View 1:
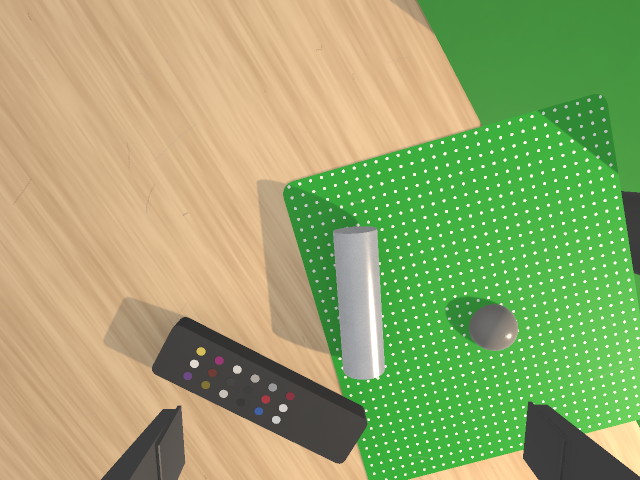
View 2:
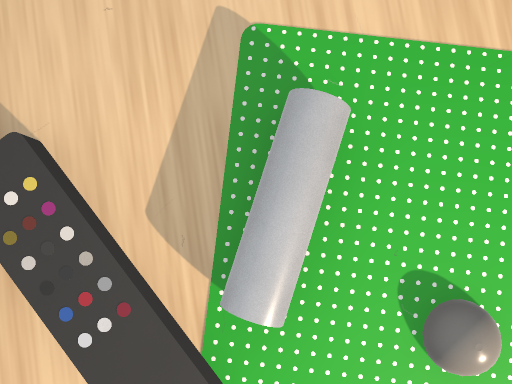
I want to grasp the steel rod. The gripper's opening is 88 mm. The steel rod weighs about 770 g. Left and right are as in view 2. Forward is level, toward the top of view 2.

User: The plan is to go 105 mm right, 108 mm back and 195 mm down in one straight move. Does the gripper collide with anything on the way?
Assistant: No.
